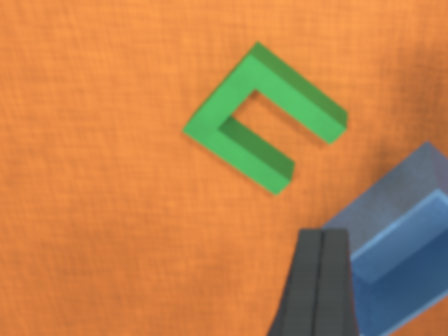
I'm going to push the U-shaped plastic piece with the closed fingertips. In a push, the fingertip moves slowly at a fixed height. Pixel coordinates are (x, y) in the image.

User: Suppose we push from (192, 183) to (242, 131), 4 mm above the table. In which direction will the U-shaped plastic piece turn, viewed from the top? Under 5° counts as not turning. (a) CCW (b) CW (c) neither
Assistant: c
